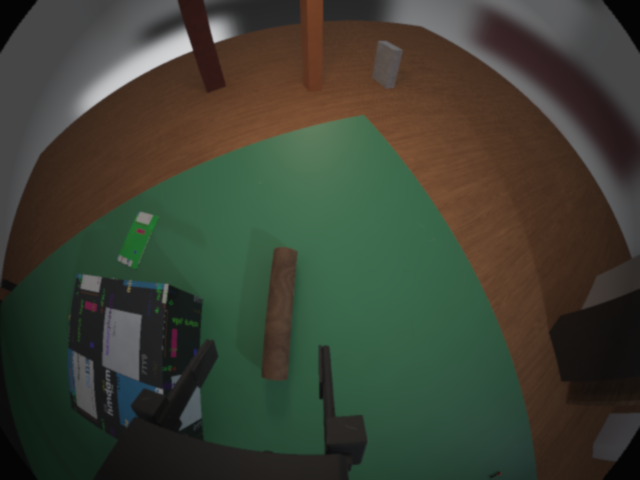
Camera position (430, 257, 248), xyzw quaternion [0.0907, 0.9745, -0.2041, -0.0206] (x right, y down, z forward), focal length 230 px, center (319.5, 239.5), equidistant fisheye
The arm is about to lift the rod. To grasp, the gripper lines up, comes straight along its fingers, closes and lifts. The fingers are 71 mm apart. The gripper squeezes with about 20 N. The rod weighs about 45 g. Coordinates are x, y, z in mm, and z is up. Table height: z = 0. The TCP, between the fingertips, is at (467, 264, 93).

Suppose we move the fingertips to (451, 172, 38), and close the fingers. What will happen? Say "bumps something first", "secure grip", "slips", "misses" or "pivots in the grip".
misses

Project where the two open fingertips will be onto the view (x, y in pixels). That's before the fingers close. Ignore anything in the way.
(247, 251) and (317, 250)

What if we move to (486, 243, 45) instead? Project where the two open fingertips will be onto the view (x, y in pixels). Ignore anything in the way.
(217, 326) and (293, 330)

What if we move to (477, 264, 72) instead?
(216, 348) and (305, 353)

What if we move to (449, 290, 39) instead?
(263, 371) and (344, 372)

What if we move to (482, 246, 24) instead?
(229, 329) and (300, 333)
